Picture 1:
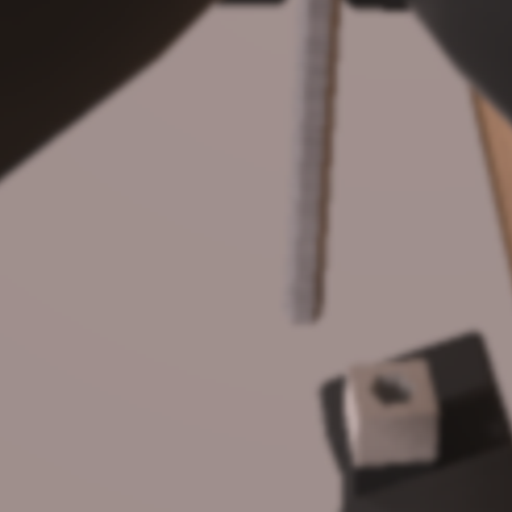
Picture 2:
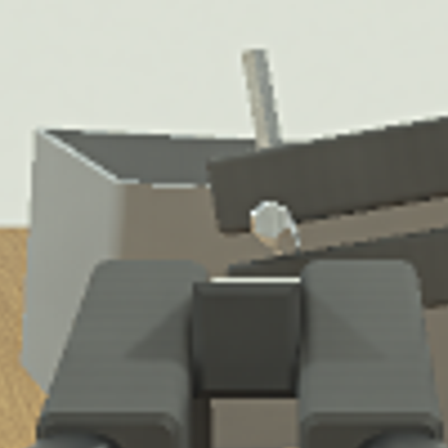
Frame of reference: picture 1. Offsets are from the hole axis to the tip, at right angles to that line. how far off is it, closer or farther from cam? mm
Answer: closer, 1.9 mm
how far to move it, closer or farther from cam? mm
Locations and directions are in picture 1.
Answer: farther, 1.9 mm
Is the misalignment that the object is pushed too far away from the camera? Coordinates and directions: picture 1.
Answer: No
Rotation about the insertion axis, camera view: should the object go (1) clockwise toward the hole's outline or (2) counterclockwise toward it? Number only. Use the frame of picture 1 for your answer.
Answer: 2
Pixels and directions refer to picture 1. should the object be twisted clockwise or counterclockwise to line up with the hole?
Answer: counterclockwise
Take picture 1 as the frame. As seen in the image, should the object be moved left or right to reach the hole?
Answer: Right
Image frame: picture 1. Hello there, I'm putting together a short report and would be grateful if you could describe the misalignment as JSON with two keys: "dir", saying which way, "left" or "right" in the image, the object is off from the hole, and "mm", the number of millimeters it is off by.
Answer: {"dir": "left", "mm": 7.5}
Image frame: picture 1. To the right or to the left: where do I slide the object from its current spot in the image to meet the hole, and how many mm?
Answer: To the right, 7.5 mm
